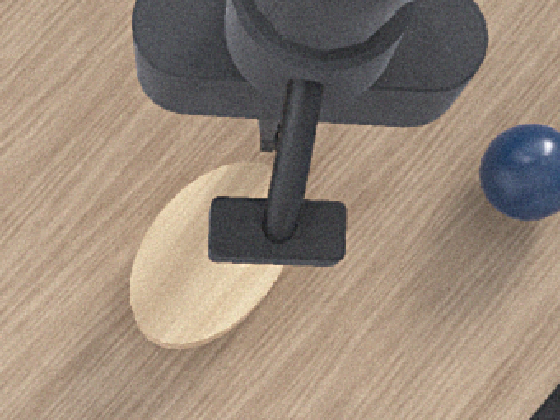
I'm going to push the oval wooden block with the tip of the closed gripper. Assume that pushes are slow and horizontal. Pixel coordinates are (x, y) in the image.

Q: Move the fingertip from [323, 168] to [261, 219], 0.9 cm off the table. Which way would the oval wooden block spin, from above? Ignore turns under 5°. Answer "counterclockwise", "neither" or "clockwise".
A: neither
